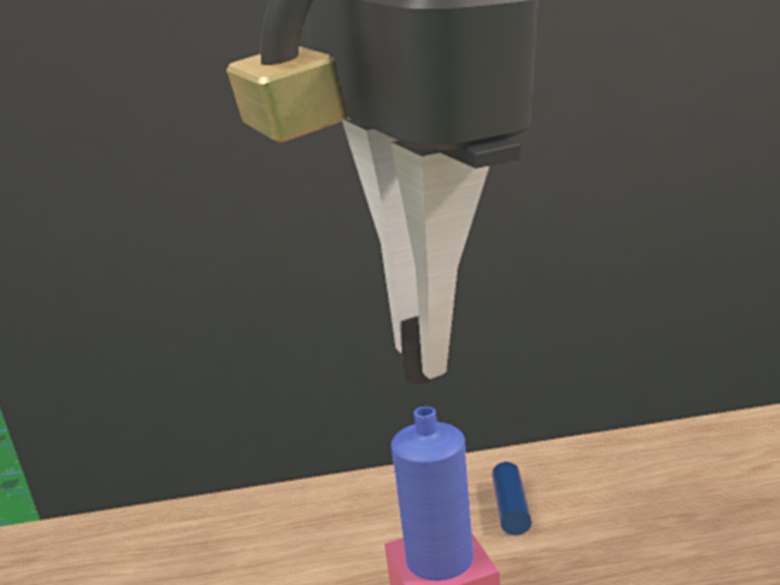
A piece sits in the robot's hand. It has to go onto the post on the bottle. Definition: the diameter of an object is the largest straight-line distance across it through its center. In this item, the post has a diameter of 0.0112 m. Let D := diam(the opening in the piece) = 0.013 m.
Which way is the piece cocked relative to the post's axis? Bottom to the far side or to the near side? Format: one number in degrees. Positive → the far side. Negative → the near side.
0

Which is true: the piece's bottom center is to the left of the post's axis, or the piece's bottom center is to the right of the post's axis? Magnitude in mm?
Left, 0.5 mm

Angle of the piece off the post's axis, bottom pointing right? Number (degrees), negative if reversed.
0

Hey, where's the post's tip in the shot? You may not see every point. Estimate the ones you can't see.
(424, 411)

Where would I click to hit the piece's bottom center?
(420, 377)

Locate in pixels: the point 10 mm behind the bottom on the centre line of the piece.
(418, 359)

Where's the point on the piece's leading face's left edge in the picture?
(404, 378)

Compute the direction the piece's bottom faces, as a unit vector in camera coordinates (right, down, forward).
[0.10, 0.92, 0.38]

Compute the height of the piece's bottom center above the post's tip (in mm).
20.4 mm

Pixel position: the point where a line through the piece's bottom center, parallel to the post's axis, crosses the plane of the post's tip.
(423, 412)
